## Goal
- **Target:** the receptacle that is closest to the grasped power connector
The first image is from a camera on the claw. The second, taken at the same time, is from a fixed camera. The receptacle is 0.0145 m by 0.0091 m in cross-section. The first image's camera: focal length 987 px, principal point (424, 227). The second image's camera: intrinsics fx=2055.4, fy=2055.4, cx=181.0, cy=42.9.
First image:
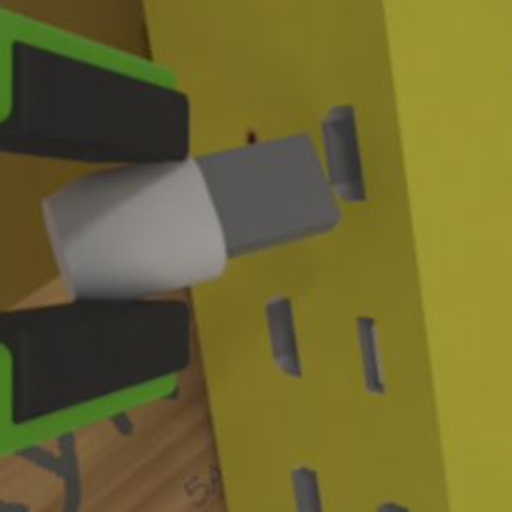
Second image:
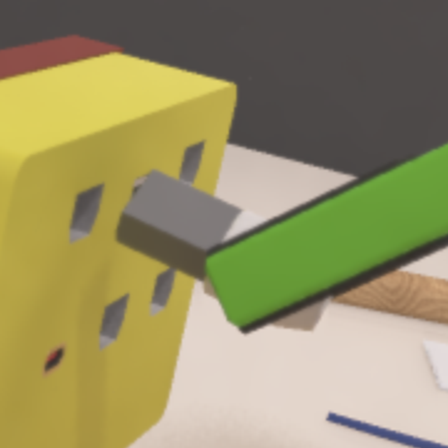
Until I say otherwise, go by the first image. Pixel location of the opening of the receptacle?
(342, 154)

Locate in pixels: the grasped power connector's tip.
(317, 186)

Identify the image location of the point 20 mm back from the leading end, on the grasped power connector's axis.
(185, 218)

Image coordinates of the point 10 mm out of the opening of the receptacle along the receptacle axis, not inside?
(286, 164)

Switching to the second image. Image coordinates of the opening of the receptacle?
(85, 213)

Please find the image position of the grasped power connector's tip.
(131, 207)

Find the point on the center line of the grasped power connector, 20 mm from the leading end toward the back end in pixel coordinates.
(237, 256)

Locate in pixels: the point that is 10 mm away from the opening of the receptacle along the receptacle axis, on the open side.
(140, 229)

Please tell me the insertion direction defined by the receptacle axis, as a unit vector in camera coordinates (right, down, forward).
[-0.93, -0.24, 0.26]

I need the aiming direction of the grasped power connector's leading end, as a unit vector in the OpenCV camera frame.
[-0.90, -0.40, 0.18]

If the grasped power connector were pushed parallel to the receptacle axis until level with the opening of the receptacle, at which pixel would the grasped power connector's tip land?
(95, 197)

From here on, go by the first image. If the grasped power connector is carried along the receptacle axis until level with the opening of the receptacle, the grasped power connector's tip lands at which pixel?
(354, 178)

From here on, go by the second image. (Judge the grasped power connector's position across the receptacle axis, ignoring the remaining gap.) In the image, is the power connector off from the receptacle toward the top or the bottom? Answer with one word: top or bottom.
top

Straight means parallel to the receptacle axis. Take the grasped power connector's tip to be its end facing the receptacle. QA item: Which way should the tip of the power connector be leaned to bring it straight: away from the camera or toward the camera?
The tip should be leaned 6° away from the camera.

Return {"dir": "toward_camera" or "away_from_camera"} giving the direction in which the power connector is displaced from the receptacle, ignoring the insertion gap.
{"dir": "away_from_camera"}

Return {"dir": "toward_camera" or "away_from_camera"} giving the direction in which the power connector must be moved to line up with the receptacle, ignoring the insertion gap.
{"dir": "toward_camera"}

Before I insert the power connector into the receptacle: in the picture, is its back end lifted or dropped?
Dropped

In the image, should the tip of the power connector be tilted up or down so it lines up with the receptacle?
down

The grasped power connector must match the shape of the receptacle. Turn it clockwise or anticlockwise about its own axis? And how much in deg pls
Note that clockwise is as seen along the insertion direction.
25 degrees clockwise

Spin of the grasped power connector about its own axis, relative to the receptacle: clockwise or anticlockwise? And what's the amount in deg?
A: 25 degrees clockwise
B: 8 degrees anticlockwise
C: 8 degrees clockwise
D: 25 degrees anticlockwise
D

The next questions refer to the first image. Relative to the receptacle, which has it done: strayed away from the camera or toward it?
toward

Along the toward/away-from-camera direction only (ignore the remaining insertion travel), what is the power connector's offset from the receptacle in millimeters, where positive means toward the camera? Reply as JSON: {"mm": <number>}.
{"mm": 1.9}
